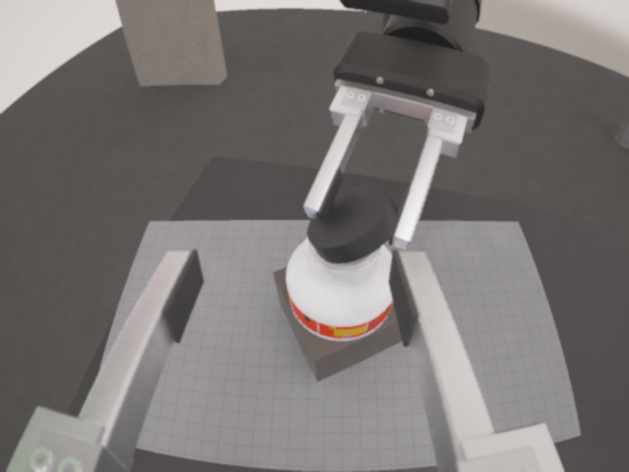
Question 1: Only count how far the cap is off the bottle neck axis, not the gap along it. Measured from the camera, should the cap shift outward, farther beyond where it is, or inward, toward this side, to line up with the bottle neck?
Outward
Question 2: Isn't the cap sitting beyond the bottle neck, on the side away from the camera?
No
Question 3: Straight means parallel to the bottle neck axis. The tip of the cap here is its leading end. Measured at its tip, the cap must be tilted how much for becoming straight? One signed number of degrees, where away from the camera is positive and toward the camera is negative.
+11.2°
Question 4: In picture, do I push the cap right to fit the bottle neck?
No
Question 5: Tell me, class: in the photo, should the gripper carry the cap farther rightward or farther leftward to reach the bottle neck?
It should carry it farther leftward.
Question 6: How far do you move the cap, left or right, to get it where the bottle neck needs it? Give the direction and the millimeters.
7.7 mm left
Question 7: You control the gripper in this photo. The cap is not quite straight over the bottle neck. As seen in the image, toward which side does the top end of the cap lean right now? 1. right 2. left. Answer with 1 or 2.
2
